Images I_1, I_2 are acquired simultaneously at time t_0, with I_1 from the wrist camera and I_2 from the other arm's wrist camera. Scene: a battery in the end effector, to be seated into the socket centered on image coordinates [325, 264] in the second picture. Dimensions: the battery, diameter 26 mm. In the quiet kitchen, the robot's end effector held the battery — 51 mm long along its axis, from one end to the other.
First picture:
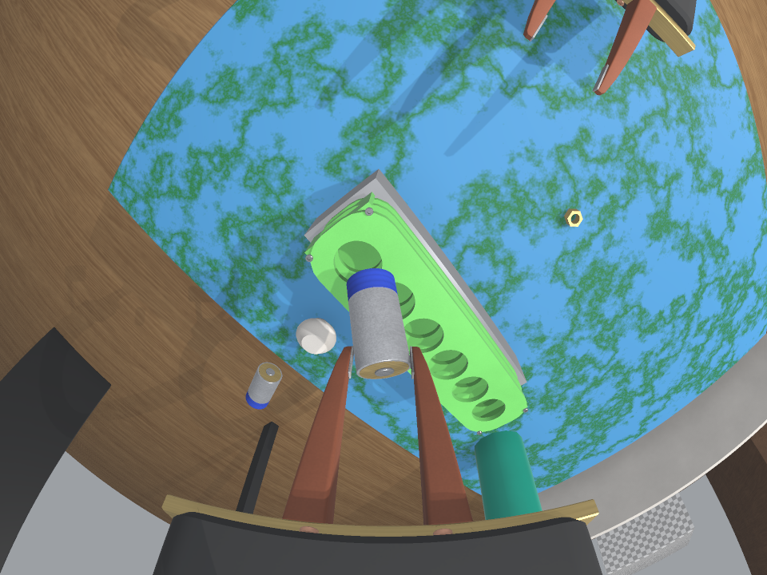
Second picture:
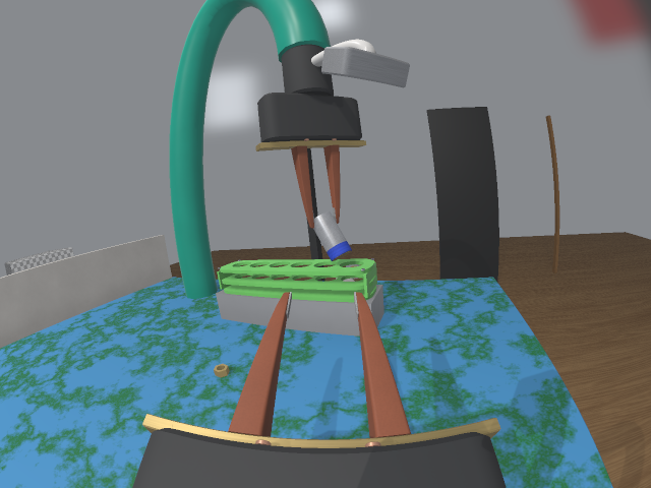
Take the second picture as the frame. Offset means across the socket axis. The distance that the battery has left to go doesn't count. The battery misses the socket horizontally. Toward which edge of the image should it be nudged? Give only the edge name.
left
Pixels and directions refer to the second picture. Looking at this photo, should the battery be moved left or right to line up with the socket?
It should be moved left.
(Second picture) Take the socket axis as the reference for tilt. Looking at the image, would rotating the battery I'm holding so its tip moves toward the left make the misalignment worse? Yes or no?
No
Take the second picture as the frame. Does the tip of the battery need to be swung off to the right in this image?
No.
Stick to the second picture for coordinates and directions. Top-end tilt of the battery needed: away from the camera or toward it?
The top end needs tilting 20° toward the camera.
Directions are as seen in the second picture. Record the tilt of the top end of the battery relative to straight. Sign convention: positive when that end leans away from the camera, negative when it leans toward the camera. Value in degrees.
20°
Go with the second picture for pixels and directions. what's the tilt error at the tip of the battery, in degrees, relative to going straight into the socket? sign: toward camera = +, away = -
+20°
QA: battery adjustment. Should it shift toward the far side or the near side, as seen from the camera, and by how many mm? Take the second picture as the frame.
Far side, 10.5 mm
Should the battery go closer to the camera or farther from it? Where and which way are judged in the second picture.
Farther
